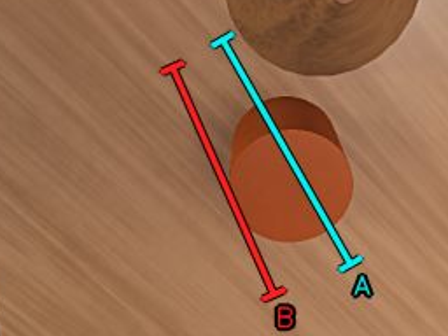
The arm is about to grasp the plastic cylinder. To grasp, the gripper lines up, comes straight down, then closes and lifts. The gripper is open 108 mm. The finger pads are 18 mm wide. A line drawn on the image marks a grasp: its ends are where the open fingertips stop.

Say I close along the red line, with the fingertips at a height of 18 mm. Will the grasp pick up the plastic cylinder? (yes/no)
no
